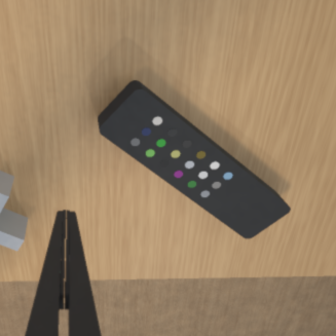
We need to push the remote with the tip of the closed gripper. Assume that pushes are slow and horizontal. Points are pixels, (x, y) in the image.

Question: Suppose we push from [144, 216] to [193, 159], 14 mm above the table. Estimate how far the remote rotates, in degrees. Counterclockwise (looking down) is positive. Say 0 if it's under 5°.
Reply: -18
